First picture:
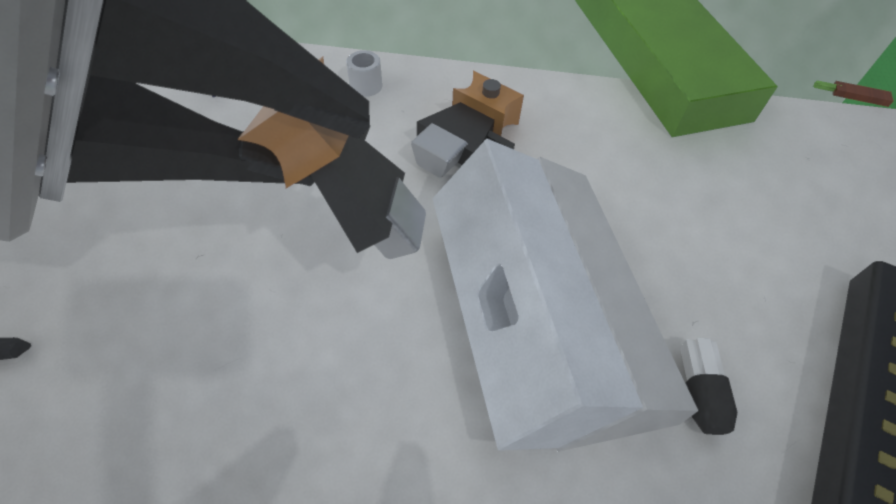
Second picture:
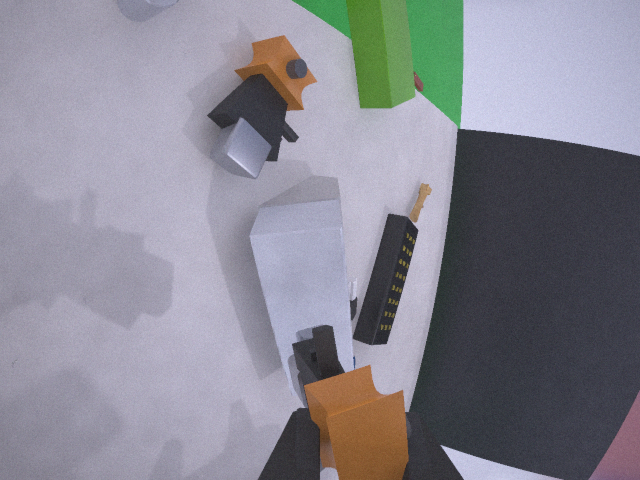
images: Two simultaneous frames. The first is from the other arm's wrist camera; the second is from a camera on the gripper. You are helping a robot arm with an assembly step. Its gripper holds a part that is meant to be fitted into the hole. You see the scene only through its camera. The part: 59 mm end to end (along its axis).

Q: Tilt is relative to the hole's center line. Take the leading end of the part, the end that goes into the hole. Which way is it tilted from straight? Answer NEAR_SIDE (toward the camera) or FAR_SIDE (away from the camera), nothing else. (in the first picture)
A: FAR_SIDE
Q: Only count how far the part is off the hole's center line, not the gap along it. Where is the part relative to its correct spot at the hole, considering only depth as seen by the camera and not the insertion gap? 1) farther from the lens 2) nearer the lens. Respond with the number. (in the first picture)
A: 1
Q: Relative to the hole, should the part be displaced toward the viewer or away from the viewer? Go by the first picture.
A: Toward the viewer
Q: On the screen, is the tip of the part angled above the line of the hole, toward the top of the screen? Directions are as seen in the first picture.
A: No
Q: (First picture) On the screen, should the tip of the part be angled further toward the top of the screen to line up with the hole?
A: Yes
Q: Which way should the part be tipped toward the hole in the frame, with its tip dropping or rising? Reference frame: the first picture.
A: rising
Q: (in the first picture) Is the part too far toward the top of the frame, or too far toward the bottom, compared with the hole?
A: Too far toward the top
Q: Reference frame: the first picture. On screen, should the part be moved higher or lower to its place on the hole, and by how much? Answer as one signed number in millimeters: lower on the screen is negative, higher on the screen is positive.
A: -15.2 mm
